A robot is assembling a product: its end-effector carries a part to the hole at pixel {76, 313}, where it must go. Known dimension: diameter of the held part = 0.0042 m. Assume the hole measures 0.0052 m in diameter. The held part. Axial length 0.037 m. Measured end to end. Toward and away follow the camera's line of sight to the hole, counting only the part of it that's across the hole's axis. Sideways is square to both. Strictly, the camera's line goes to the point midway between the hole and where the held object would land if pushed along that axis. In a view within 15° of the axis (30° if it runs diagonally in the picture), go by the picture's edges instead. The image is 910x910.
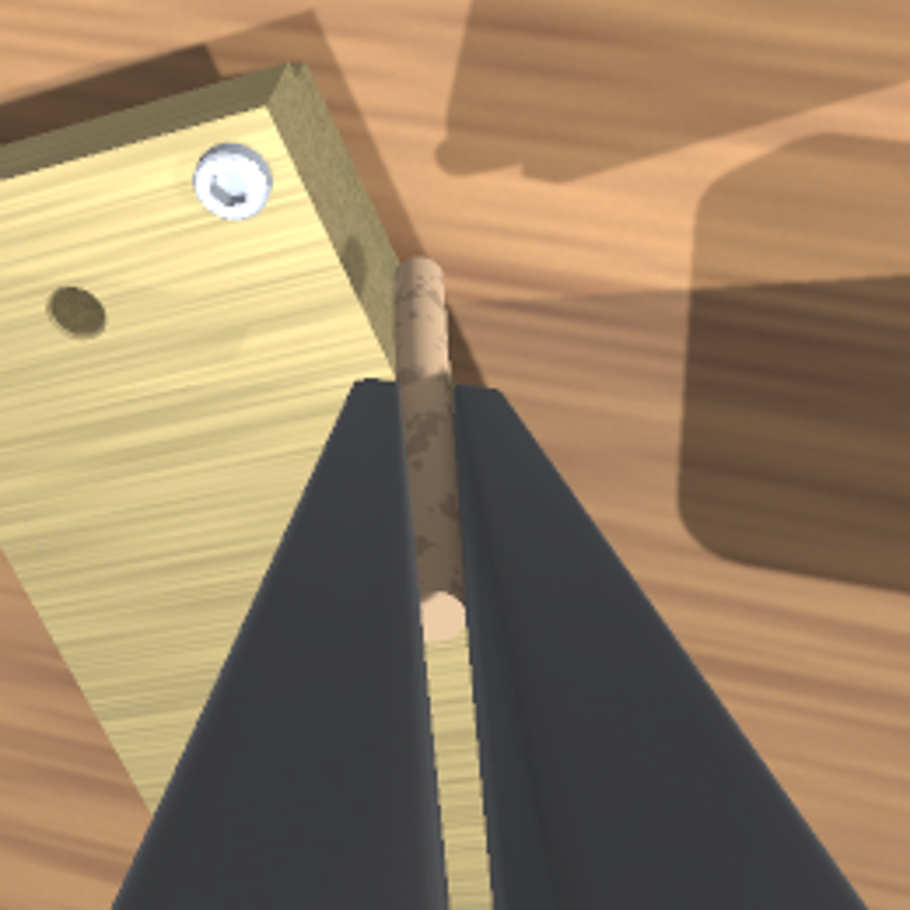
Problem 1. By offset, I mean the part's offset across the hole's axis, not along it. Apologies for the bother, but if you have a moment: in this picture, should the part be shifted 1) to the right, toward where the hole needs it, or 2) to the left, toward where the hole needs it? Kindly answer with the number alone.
2
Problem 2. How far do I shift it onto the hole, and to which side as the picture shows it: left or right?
25.8 mm to the left
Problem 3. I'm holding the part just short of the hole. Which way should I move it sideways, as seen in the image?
Left.
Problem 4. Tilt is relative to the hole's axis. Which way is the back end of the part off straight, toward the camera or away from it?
Toward the camera, by 5°.
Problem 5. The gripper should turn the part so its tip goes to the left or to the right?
So the tip goes to the right.
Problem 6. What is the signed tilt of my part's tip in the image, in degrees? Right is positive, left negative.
-11°
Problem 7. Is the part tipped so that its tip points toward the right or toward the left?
Its tip points toward the left.
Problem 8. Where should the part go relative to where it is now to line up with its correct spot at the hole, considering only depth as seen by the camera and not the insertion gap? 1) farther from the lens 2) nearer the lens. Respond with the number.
1
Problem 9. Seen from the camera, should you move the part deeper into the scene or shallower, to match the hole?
Deeper
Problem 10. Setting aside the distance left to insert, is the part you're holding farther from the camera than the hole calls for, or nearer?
Nearer
